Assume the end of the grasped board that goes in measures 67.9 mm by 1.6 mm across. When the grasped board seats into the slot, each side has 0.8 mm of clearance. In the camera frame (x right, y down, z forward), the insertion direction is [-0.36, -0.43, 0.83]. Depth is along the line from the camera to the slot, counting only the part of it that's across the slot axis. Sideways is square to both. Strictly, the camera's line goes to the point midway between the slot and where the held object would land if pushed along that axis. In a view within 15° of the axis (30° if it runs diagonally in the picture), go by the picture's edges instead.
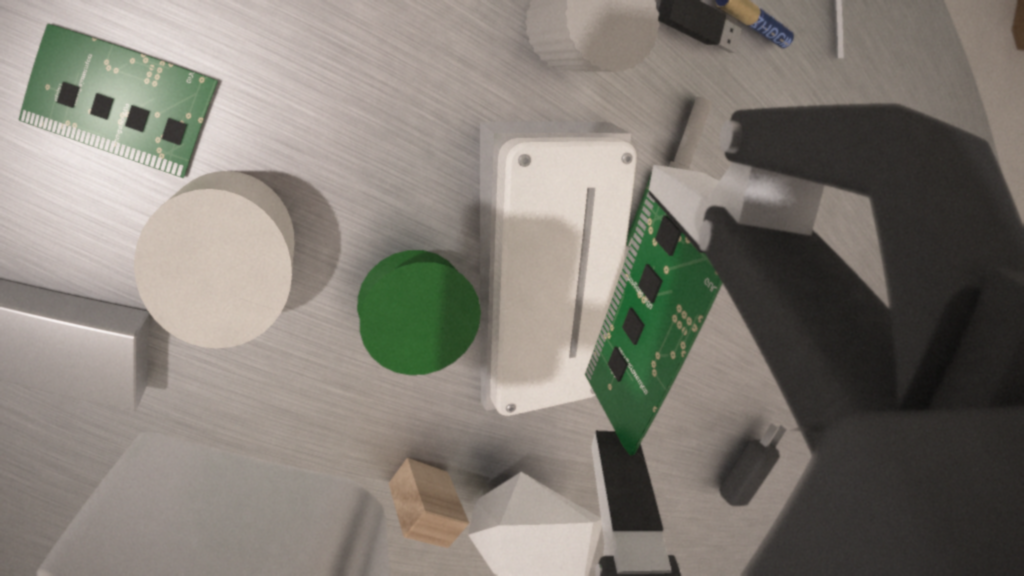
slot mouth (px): (581, 279)
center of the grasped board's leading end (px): (617, 288)
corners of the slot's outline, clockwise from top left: (587, 187), (595, 187), (576, 357), (568, 358)
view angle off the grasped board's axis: 48 degrees
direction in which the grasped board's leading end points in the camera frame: [-0.30, -0.60, 0.74]
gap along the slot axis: 41.7 mm
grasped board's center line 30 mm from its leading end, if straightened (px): (681, 343)
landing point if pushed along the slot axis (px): (554, 235)
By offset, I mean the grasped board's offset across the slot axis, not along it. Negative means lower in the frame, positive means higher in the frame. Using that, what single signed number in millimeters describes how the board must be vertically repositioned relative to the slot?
-5.2 mm
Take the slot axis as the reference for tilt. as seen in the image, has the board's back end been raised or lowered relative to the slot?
it's been lowered.
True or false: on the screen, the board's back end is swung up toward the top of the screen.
False
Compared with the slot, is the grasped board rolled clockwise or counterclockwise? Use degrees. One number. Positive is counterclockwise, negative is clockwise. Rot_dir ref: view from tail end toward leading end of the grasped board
-4
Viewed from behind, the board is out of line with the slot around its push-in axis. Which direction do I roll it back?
Counterclockwise
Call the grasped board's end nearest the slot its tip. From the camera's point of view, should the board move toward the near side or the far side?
Toward the far side.
